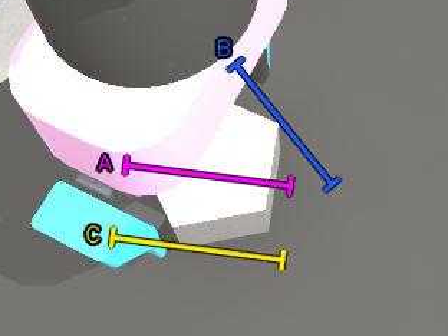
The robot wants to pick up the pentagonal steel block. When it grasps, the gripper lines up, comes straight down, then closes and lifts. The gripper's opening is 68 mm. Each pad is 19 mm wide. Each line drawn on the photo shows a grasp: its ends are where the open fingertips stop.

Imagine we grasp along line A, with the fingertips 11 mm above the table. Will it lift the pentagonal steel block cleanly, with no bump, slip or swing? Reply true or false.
true
